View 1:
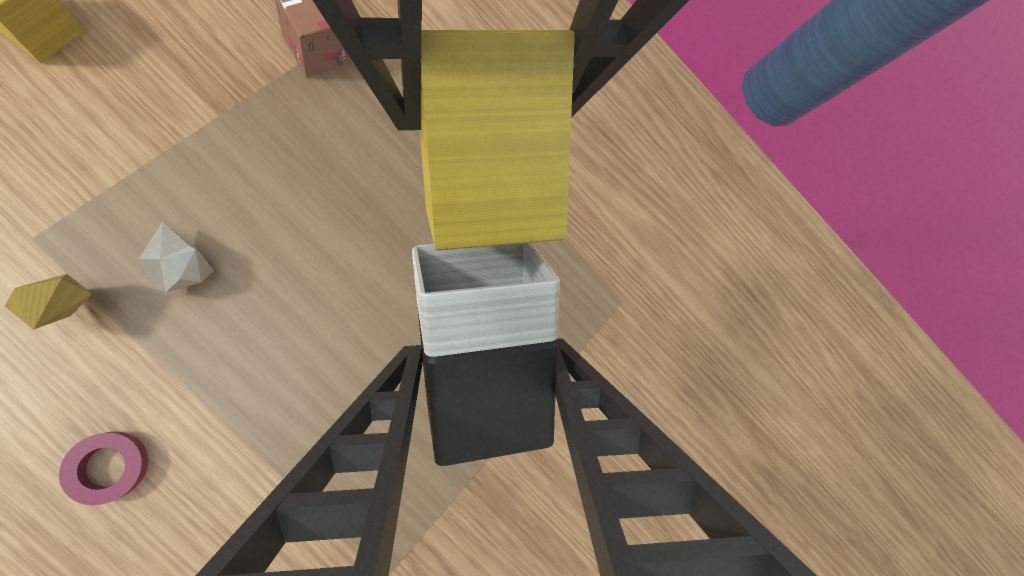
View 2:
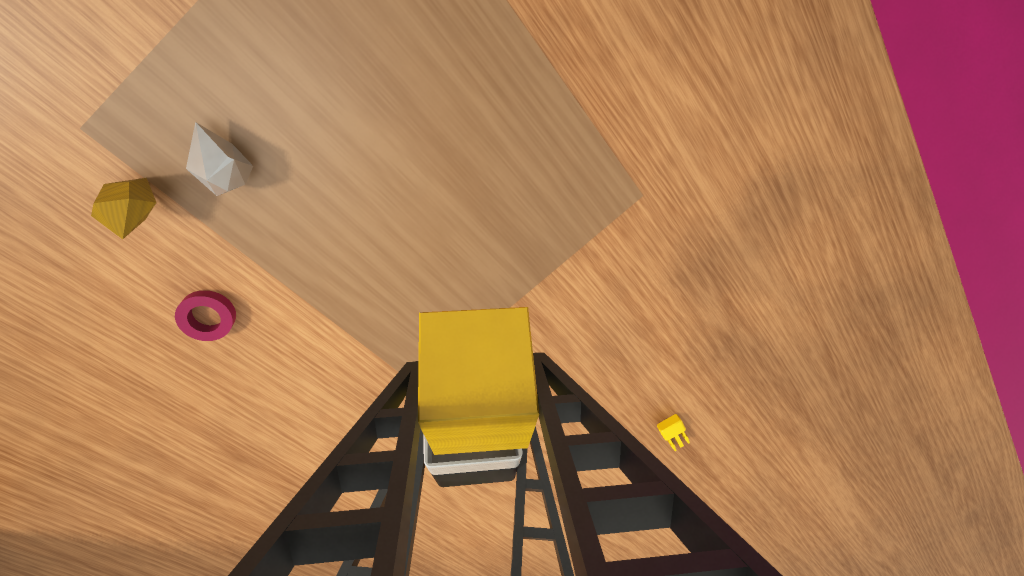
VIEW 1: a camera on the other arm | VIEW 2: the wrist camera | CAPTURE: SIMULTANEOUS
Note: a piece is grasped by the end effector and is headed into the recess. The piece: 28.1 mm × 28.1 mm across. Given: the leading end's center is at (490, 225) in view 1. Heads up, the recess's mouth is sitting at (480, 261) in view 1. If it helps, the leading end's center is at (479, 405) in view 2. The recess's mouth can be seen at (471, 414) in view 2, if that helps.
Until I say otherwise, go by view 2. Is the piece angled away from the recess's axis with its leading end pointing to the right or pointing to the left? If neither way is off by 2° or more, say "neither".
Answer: neither
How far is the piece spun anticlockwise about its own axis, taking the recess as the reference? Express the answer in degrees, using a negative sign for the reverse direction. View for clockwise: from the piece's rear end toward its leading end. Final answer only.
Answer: -1
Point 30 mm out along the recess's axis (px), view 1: (475, 132)
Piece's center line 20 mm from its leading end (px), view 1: (488, 138)
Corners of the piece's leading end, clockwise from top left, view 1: (428, 213), (531, 206), (563, 240), (437, 250)
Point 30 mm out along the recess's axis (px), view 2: (467, 386)
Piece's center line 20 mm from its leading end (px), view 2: (477, 386)
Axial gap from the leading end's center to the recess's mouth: 9 mm
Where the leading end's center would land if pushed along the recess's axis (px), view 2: (479, 413)
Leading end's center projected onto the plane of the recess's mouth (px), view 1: (491, 260)
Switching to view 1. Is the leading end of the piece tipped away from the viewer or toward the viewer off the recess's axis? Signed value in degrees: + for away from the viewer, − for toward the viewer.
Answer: 0
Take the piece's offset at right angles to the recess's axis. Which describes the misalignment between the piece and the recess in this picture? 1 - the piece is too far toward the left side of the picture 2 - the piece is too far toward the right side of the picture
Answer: 2
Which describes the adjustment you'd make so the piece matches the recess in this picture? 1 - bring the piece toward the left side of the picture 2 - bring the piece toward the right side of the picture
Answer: 1
